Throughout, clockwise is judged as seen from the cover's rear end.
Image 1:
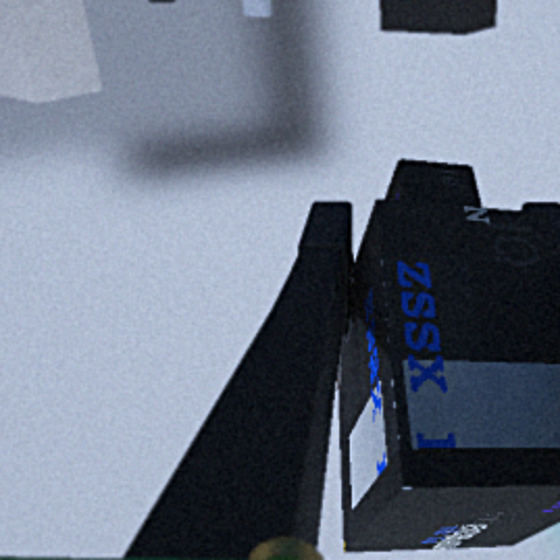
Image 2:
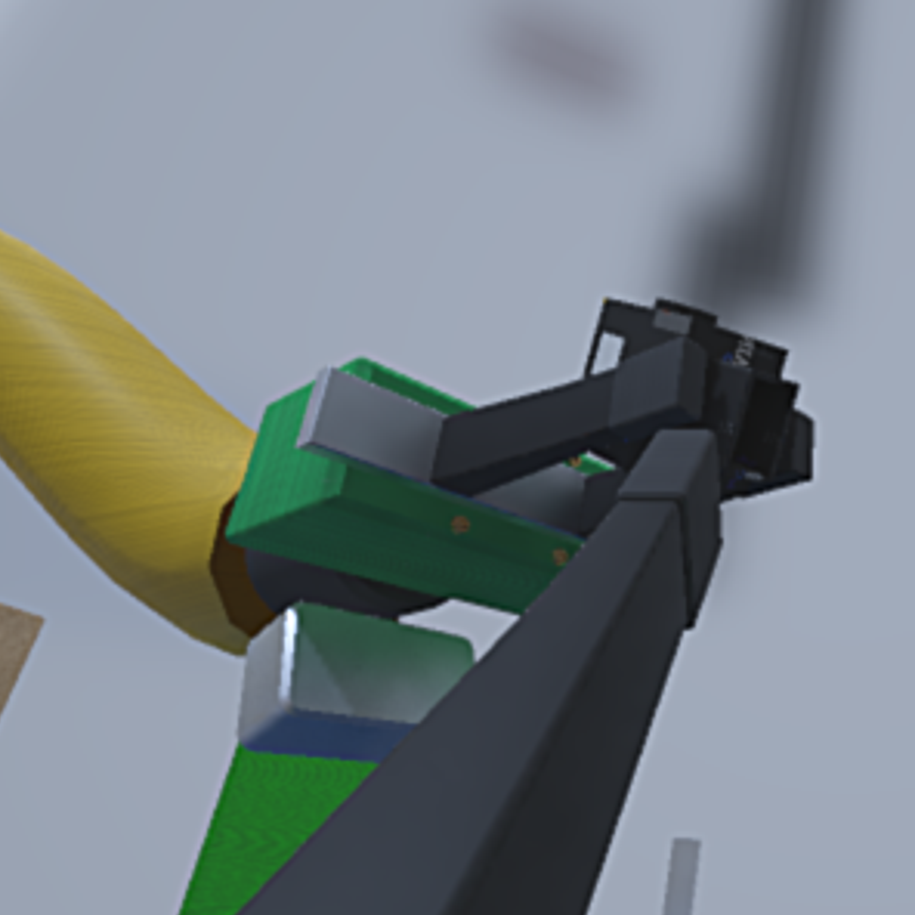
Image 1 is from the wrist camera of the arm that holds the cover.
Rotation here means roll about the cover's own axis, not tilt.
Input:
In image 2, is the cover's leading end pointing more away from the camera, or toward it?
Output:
toward

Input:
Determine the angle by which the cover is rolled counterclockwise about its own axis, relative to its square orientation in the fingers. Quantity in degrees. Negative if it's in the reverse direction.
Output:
-13
